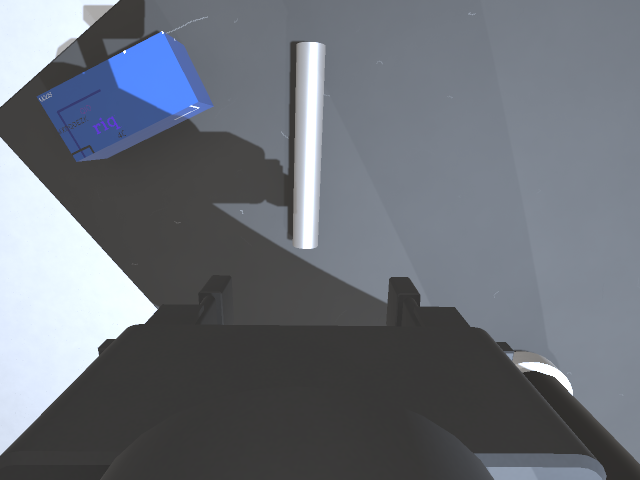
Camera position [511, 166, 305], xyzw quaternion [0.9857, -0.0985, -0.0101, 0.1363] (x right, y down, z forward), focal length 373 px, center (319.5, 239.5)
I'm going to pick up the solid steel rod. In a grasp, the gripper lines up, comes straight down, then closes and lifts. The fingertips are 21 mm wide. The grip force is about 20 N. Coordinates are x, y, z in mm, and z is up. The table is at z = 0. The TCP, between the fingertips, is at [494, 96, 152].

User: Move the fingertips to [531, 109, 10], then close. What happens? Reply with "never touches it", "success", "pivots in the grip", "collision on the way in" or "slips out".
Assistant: collision on the way in

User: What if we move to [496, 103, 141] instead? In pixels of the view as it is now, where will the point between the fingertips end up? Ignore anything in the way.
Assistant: [311, 277]

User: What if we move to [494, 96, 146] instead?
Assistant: [310, 295]
